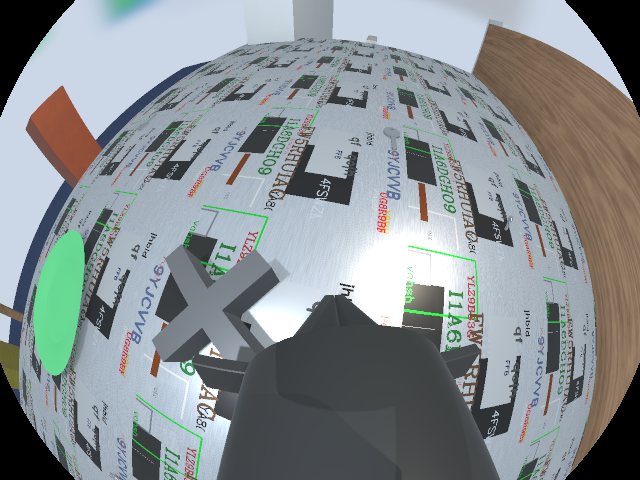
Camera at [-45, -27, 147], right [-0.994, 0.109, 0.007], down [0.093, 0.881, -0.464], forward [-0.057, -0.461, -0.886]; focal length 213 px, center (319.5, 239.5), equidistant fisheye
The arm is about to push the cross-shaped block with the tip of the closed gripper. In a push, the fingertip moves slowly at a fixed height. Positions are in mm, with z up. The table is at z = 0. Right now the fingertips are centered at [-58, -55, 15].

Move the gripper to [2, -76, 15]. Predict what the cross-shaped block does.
It slides, and turns counterclockwise by about 15° (seen from above).

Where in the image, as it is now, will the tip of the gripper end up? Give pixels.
[241, 273]

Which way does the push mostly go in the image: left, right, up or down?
left

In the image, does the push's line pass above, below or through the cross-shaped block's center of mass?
Above it

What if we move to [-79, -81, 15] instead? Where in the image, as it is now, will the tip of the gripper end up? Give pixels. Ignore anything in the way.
[359, 255]

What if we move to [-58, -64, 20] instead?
[332, 280]

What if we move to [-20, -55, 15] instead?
[274, 302]

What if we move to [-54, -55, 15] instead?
[328, 297]
